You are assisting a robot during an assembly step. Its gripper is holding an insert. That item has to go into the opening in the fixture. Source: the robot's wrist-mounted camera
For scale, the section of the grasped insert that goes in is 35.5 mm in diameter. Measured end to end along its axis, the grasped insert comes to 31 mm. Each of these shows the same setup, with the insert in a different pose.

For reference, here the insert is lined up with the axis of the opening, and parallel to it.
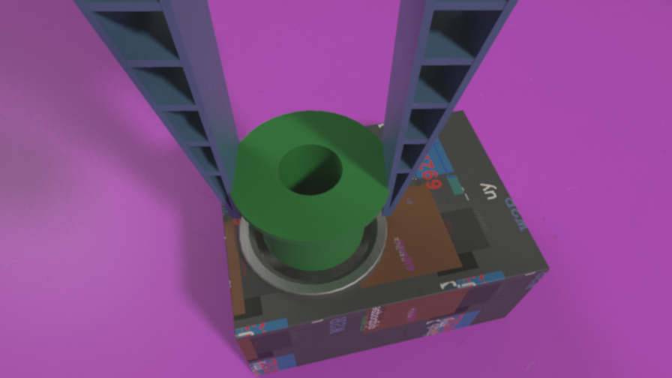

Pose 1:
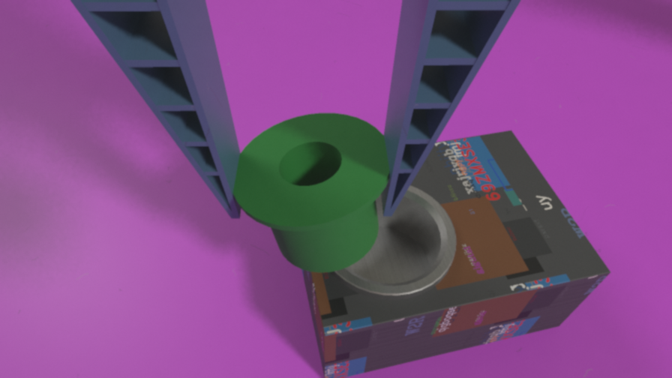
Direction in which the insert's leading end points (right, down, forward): [0.15, 0.68, 0.72]
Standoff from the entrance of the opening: 12 mm

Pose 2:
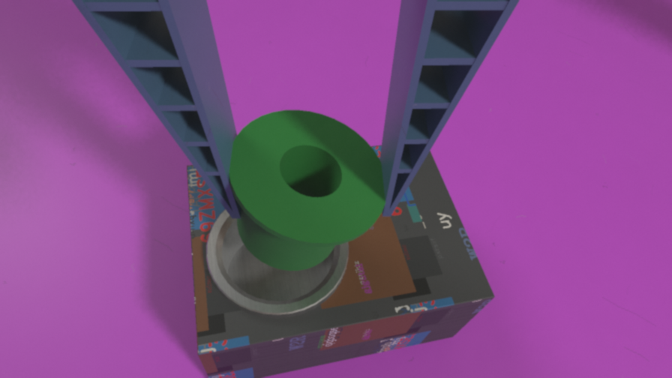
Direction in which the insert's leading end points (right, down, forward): [-0.29, 0.56, 0.78]
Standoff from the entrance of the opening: 12 mm

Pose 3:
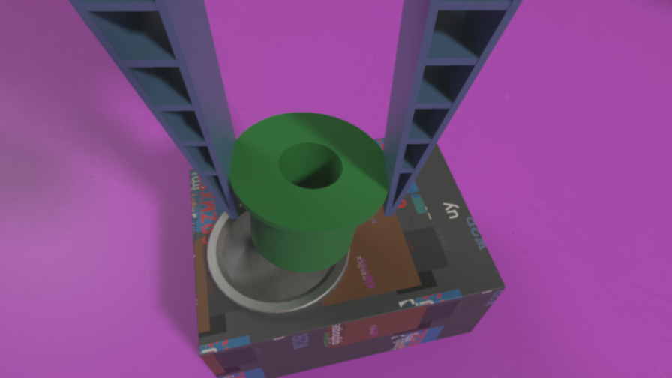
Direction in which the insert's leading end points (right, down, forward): [-0.13, 0.65, 0.75]
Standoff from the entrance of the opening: 10 mm

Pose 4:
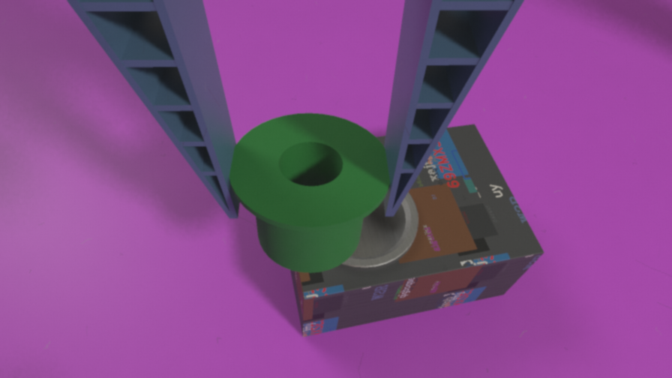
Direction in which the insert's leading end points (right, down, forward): [-0.06, 0.68, 0.73]
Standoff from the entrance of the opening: 31 mm

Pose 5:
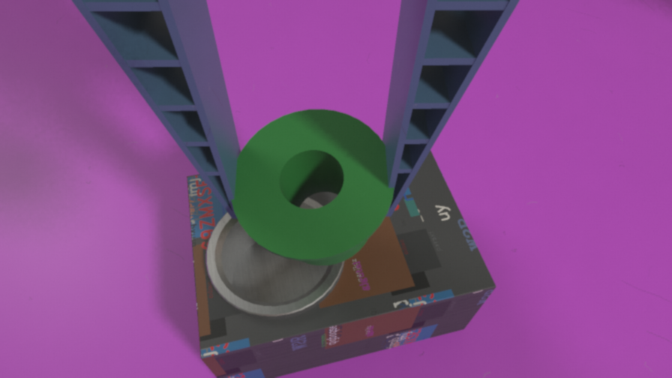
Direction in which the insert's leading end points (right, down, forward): [0.09, 0.40, 0.91]
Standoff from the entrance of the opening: 15 mm

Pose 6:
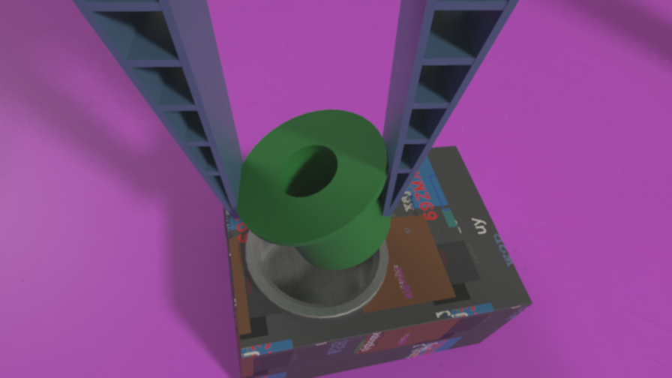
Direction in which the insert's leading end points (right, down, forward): [0.32, 0.55, 0.77]
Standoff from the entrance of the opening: 11 mm

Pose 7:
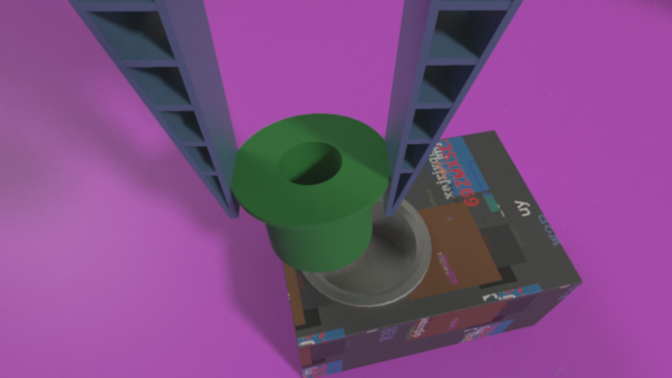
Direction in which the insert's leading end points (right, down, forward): [0.07, 0.69, 0.72]
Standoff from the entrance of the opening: 15 mm
